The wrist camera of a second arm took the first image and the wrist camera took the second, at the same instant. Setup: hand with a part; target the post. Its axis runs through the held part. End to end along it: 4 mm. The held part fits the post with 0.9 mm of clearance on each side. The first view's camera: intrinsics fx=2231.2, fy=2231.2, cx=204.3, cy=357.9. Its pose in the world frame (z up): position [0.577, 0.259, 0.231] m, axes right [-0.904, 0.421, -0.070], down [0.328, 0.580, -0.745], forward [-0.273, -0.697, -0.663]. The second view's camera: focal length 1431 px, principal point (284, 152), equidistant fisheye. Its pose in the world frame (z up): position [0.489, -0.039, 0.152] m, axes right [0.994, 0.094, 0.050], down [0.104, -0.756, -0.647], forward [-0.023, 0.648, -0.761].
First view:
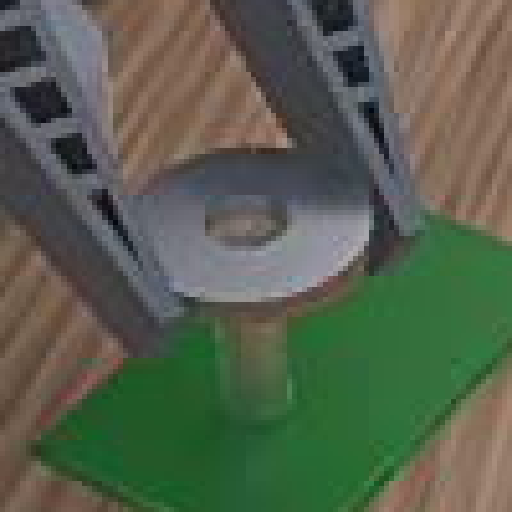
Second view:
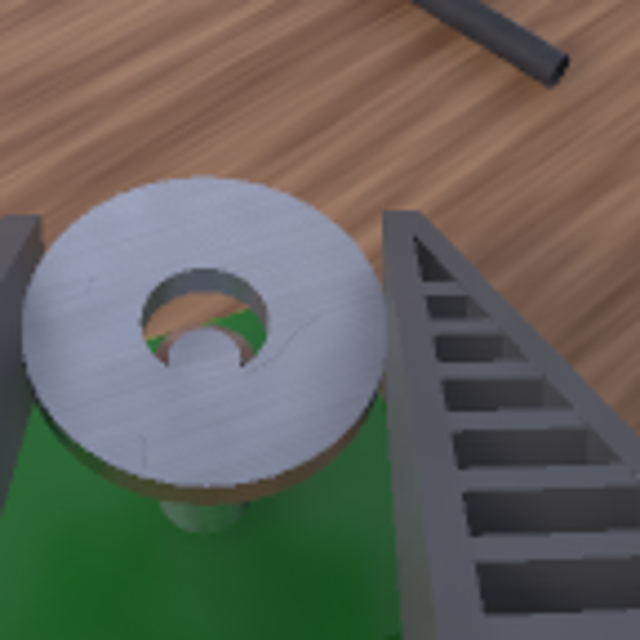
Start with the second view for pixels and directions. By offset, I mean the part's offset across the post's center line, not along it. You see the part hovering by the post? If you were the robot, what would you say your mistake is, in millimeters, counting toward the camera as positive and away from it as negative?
-1 mm

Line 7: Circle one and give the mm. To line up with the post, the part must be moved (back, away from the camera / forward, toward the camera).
Forward, toward the camera, 1 mm
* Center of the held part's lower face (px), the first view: (247, 243)
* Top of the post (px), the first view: (245, 248)
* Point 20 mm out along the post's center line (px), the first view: (236, 132)
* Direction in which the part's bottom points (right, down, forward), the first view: [0.07, 0.75, 0.66]
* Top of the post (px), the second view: (204, 358)
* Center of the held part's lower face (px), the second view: (204, 344)
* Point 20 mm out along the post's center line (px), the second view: (205, 234)
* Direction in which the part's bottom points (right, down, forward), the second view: [-0.05, 0.65, 0.76]
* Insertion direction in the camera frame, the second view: [-0.05, 0.65, 0.76]
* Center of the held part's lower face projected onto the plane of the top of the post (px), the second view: (204, 352)
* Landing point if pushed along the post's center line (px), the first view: (248, 251)
